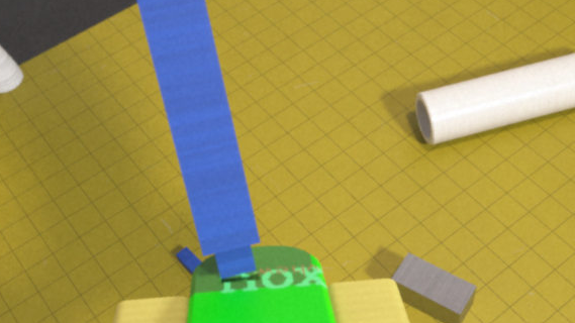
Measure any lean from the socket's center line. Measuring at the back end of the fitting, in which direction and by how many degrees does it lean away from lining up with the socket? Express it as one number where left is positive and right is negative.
+8.2°

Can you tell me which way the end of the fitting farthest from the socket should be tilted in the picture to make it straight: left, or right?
Right

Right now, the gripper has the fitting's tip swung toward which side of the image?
Right
